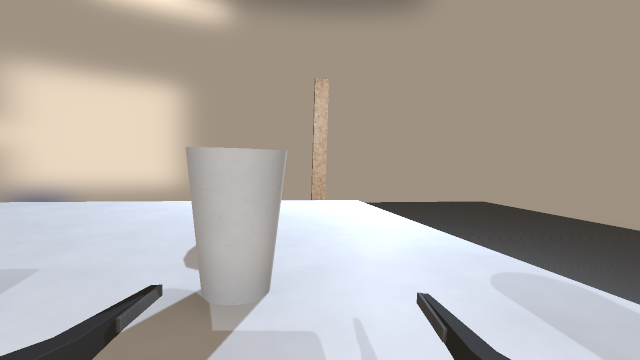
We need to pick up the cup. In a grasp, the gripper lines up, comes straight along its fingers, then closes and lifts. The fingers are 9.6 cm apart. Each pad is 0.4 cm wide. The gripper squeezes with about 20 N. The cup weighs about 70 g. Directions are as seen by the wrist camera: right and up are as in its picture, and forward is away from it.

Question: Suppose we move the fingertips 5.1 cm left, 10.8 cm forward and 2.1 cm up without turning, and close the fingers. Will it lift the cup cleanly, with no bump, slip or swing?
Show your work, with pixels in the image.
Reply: Open fingertips: [168, 208] and [300, 212]
Their height above the table: 6.4 cm
Way in: clear.
The fingers overlap it by 2.2 cm from their tips.
Width at the pads: 6.0 cm
Once gripped, the pads press on it about 20° from head-on.
Weight: about 70 g
Center of mass: [237, 222]
The pads can hold that.
Answer: Yes.

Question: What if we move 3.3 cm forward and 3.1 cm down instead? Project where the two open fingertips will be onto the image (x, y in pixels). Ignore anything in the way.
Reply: [197, 329] and [395, 335]

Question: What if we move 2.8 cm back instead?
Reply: [113, 324] and [447, 334]
